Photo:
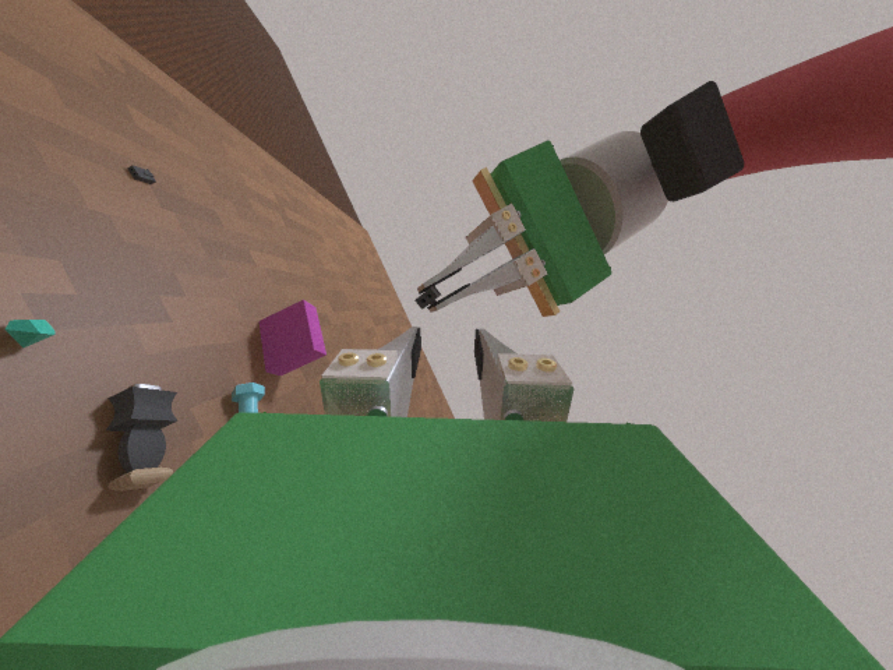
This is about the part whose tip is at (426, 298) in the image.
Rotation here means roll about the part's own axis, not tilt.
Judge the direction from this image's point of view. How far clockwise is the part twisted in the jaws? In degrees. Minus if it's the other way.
-8
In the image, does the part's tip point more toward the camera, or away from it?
Toward
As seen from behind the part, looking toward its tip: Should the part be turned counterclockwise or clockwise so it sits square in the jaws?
Counterclockwise
